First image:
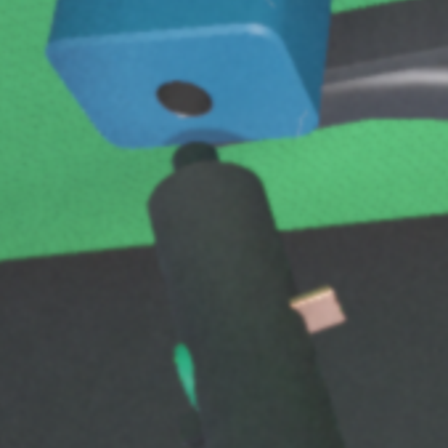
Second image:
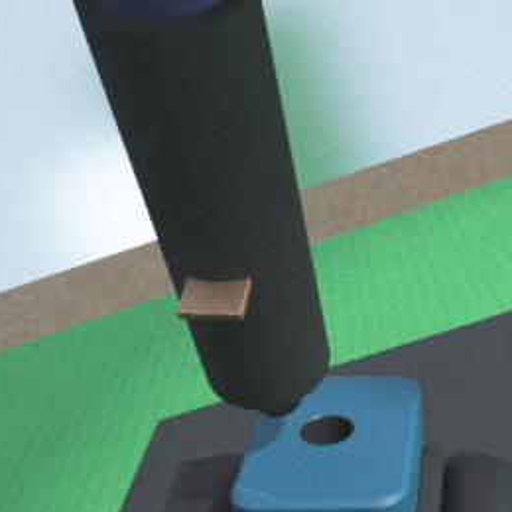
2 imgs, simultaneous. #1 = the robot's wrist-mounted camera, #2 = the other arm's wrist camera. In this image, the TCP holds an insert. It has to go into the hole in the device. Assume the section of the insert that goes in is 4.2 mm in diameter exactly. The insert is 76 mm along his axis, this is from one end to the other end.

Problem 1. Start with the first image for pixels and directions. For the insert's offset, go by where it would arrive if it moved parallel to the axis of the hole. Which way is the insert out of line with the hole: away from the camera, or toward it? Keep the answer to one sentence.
It is out of line away from the camera.

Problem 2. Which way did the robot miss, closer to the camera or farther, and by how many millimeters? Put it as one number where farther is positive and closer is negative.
+3.6 mm

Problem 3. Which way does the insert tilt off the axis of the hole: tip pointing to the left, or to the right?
left

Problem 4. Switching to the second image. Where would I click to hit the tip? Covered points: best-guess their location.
[279, 399]

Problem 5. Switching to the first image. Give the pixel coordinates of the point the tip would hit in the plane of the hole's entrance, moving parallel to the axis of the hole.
[199, 128]

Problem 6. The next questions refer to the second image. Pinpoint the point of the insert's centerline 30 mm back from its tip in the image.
[202, 117]

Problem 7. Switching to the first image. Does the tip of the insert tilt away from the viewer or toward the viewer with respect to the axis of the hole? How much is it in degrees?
away, 10°

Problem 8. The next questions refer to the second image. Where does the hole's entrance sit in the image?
[326, 429]

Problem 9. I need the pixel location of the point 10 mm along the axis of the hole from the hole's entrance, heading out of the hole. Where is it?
[316, 331]

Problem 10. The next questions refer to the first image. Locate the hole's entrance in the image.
[184, 99]

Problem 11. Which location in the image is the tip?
[194, 157]

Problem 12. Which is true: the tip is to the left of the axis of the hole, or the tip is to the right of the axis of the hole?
right

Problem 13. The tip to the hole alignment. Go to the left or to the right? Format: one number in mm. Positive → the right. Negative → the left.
-1.6

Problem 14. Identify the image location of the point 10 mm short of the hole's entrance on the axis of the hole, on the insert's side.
[168, 196]

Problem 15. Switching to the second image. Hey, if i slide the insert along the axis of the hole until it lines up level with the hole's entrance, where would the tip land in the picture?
[282, 428]

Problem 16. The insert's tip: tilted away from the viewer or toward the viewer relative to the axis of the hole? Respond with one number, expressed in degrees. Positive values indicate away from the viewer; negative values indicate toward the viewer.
20

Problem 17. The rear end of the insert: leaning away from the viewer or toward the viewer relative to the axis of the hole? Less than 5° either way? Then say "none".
toward
